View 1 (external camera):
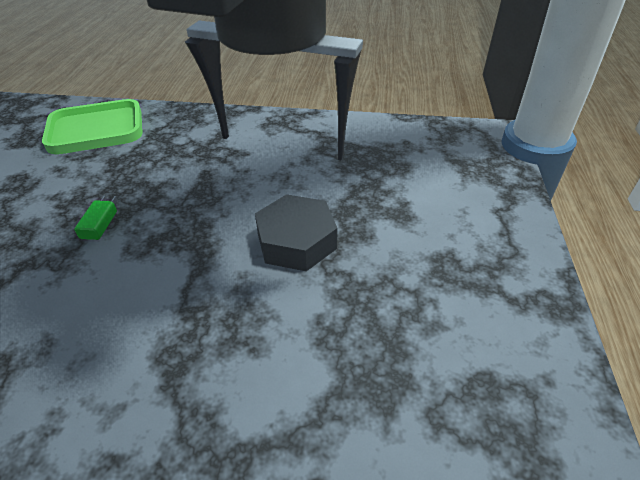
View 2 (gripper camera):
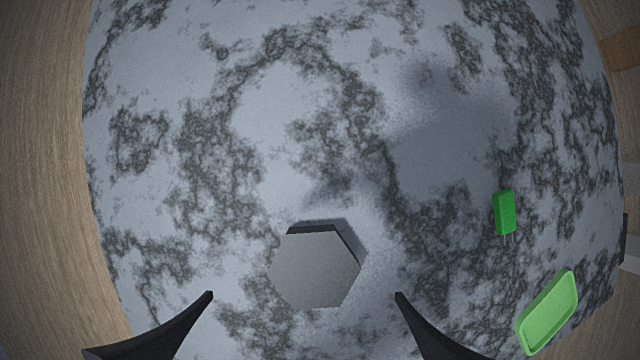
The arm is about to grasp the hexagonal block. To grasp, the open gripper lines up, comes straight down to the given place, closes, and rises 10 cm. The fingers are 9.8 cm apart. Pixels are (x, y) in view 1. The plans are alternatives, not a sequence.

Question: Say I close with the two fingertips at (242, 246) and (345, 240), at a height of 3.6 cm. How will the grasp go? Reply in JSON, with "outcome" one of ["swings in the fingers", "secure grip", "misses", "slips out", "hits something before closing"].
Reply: {"outcome": "misses"}

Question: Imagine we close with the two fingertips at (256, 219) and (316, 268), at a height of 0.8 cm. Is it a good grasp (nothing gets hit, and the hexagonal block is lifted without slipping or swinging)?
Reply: Yes
